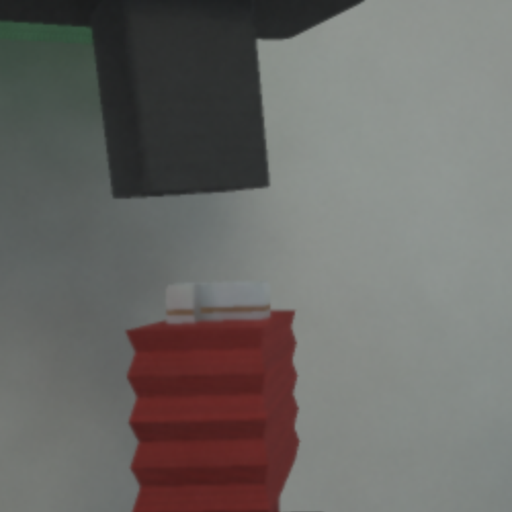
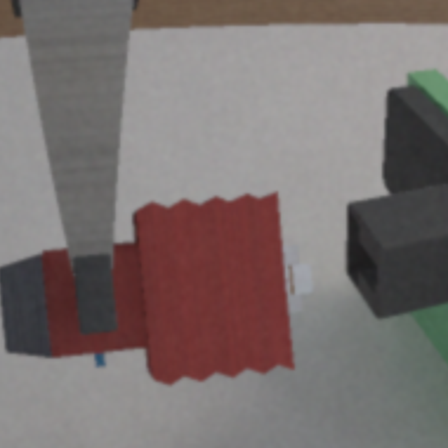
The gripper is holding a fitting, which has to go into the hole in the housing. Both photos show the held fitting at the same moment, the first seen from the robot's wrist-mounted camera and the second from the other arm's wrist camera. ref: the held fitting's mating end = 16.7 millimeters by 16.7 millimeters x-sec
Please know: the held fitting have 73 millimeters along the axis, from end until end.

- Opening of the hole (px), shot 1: x=189, y=193
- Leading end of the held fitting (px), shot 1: x=223, y=282
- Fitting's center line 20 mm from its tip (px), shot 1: x=226, y=386
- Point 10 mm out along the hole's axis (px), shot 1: x=195, y=246
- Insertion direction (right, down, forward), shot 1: [-0.07, -0.99, -0.14]
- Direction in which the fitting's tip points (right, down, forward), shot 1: [-0.03, -1.00, -0.03]
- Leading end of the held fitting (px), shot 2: x=303, y=277
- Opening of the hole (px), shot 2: x=362, y=261
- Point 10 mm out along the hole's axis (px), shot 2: x=325, y=269
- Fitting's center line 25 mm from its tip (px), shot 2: x=203, y=287
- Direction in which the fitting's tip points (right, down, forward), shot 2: [0.92, -0.10, 0.37]
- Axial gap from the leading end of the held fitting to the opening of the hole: 17.2 mm
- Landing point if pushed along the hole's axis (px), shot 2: x=368, y=263
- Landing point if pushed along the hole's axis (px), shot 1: x=213, y=191

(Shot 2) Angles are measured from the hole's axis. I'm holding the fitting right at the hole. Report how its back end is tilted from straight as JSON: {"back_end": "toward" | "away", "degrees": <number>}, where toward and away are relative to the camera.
{"back_end": "away", "degrees": 2}

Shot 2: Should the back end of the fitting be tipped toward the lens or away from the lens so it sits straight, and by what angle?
Toward the lens, 2°

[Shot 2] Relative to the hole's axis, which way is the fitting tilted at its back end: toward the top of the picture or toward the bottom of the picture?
Up

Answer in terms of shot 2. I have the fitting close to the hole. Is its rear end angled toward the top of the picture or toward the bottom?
Top

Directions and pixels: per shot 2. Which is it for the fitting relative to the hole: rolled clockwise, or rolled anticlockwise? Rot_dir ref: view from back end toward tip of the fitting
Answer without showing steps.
Anticlockwise

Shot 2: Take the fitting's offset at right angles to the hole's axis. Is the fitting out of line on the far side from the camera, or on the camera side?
On the camera side, 4.2 mm.

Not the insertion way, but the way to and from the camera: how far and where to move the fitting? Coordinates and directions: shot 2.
4.2 mm farther from the camera

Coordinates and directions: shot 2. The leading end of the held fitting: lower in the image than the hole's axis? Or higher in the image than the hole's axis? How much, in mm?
1.0 mm lower

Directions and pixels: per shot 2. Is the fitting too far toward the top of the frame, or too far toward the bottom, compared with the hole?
Too far toward the bottom
